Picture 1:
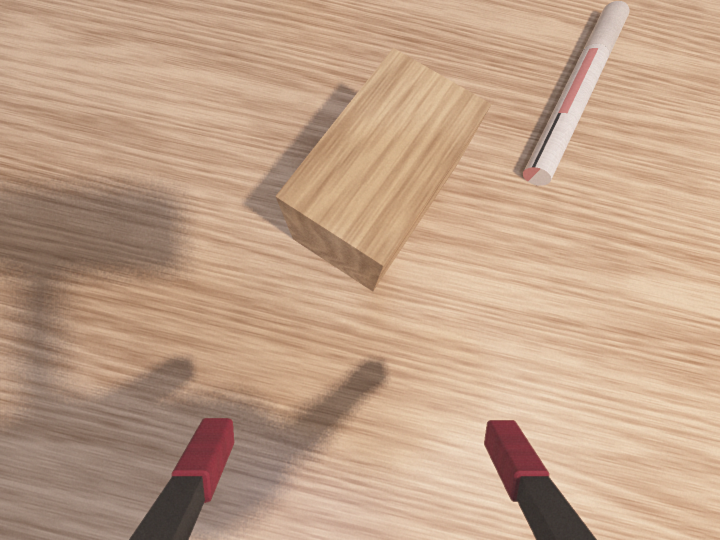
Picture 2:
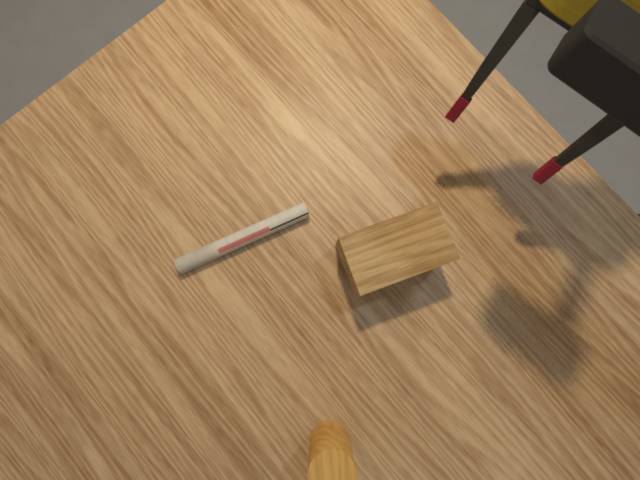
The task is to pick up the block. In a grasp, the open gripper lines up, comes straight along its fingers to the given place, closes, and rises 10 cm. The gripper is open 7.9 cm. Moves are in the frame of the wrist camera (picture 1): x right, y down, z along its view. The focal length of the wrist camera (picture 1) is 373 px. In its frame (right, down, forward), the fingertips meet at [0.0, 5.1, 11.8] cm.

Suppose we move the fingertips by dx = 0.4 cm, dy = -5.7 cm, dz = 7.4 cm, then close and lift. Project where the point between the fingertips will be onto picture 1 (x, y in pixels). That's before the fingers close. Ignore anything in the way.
[368, 259]

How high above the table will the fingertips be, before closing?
1.8 cm

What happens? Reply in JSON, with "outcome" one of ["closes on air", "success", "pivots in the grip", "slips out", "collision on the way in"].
{"outcome": "slips out"}

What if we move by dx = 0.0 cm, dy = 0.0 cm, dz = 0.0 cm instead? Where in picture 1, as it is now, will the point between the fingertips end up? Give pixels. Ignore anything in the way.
[361, 431]

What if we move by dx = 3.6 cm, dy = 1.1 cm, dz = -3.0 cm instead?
[514, 537]
